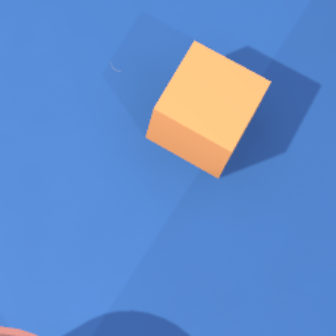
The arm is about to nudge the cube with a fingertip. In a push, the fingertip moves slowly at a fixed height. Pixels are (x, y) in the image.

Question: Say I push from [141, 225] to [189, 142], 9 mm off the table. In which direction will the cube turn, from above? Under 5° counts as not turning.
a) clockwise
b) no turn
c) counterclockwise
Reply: b
